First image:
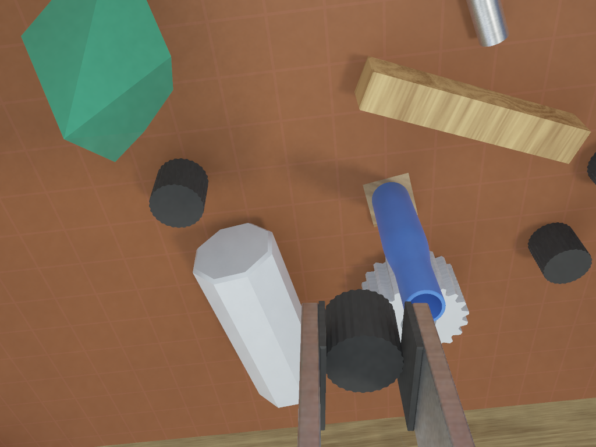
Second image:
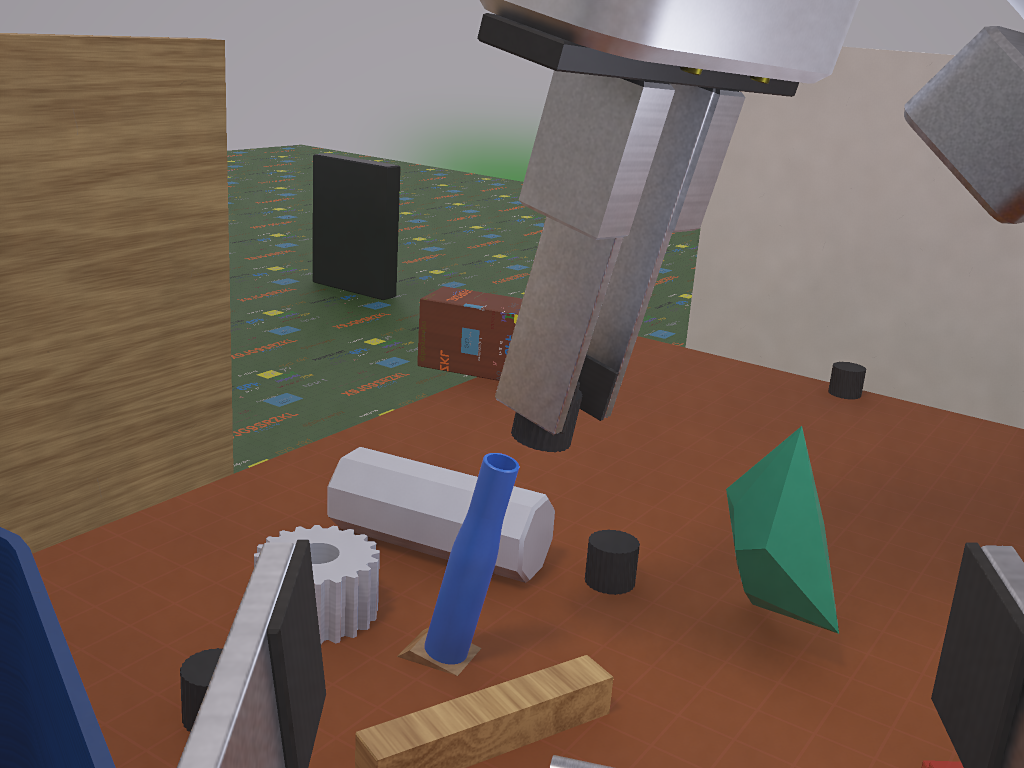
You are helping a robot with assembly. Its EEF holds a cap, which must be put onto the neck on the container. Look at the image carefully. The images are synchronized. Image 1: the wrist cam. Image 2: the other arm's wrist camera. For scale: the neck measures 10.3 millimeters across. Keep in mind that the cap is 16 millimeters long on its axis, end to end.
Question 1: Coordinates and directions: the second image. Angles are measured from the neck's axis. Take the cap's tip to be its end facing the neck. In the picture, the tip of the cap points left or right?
right

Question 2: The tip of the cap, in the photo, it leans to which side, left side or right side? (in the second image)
right
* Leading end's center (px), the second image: (540,438)
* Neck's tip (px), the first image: (424,307)
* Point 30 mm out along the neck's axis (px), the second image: (530,365)

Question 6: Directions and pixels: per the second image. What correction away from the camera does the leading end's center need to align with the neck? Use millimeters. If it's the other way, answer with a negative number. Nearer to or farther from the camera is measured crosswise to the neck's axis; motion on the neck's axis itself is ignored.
-14.2
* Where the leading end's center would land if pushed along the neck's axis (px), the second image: (537,449)
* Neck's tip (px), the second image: (501,462)
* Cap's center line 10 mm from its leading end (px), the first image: (361,346)
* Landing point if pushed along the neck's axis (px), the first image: (357,308)
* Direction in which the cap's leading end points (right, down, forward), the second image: [-0.20, 0.92, 0.35]
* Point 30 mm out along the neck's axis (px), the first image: (453,397)
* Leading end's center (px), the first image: (358,317)
